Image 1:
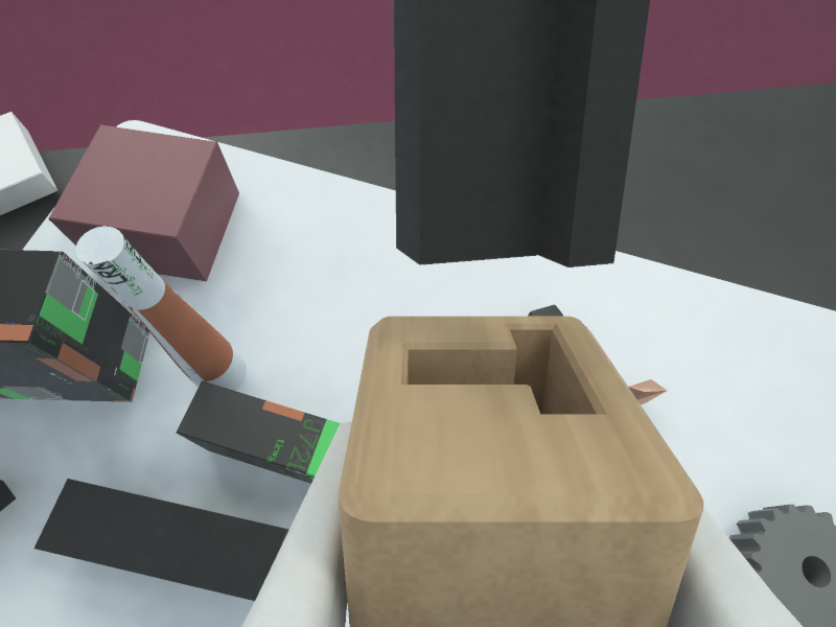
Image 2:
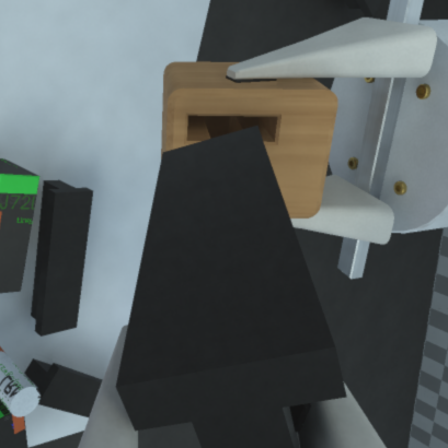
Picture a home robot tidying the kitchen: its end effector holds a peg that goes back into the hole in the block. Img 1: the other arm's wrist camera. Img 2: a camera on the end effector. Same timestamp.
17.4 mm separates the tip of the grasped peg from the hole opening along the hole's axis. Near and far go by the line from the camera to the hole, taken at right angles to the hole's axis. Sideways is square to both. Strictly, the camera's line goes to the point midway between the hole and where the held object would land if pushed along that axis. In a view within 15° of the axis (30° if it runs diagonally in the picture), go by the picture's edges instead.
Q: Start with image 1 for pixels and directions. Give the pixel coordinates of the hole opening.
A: (489, 361)

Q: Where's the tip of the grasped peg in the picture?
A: (487, 250)

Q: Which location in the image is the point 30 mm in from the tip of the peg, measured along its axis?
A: (498, 33)

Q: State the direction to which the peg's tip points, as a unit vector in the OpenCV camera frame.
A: [-0.01, 0.94, 0.34]

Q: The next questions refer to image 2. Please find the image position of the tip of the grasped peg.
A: (221, 182)

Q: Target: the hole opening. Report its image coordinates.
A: (229, 159)

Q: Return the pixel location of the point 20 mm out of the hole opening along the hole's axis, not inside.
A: (239, 183)

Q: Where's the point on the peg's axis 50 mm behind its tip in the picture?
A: (230, 276)

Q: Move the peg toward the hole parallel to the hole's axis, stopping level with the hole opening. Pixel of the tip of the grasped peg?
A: (214, 161)

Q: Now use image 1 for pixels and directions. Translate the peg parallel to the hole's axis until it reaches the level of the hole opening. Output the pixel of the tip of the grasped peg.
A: (481, 348)

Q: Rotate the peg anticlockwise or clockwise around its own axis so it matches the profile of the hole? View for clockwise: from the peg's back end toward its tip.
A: clockwise

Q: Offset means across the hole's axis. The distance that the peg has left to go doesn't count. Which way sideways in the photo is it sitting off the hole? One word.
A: left

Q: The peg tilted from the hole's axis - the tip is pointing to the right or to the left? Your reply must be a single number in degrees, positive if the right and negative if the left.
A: 0

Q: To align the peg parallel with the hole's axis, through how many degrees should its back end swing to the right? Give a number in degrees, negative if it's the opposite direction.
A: 0

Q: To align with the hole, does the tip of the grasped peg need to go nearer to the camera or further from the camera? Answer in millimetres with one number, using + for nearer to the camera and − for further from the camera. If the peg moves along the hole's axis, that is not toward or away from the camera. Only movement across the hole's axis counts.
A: +4.3

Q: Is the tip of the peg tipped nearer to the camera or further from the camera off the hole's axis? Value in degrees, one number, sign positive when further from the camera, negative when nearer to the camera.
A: -5

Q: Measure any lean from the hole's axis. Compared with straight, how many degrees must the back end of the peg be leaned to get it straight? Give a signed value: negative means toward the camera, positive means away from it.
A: -5°
